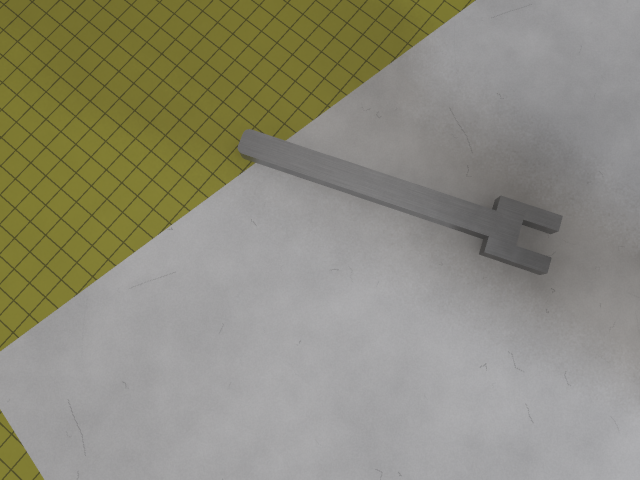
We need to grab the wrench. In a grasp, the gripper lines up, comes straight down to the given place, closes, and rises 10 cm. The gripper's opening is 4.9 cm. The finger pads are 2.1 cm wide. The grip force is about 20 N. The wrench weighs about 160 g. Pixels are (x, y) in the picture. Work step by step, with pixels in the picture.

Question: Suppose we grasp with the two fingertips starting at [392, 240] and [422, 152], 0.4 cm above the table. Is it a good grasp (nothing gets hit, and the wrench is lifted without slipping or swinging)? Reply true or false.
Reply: Way in: clear.
The fingers overlap it by 0.4 cm from their tips.
Width at the pads: 1.3 cm
Once gripped, the pads press on it head-on.
Weight: about 160 g
Center of mass: [407, 197], 0.1 cm horizontally from the middle of where it's gripped
The pads can hold that.
Answer: true
